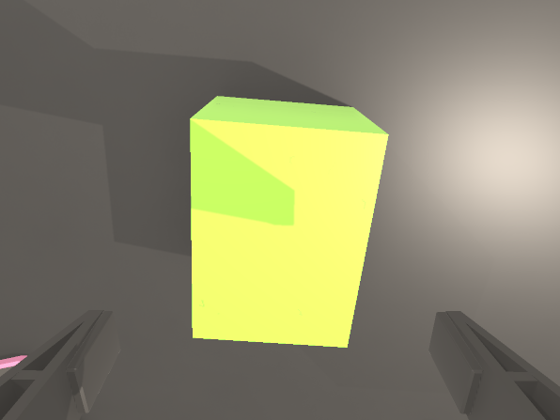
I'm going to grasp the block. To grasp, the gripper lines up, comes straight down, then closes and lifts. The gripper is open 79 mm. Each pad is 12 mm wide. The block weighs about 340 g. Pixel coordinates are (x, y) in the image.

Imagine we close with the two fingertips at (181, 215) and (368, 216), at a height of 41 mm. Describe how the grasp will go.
It's held firmly, and lifts cleanly.
